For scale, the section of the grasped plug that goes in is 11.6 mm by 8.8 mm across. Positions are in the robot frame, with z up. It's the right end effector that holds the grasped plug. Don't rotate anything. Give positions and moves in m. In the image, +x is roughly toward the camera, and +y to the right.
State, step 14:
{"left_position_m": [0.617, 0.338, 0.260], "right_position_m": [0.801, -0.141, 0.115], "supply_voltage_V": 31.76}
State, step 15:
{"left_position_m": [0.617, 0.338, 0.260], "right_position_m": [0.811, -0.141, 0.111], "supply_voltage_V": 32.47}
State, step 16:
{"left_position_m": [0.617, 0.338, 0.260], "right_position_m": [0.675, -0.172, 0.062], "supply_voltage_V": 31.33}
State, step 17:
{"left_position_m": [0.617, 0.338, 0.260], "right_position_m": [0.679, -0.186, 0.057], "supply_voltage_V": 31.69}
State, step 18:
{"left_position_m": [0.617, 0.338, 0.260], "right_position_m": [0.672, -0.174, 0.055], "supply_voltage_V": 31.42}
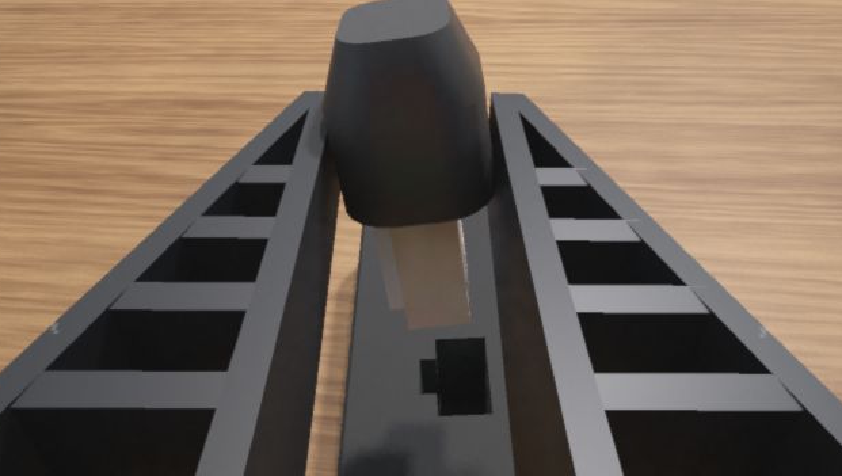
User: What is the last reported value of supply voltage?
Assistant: 31.42 V

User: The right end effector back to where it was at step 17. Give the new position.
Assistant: [0.679, -0.186, 0.057]

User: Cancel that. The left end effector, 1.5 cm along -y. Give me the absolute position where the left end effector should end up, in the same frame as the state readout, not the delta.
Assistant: [0.617, 0.323, 0.260]
